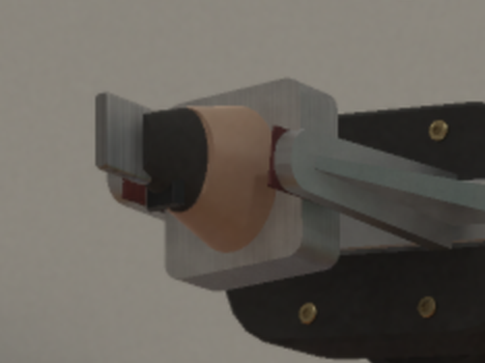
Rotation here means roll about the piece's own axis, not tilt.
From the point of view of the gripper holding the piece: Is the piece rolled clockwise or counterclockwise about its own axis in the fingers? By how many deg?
Clockwise, 7.0°
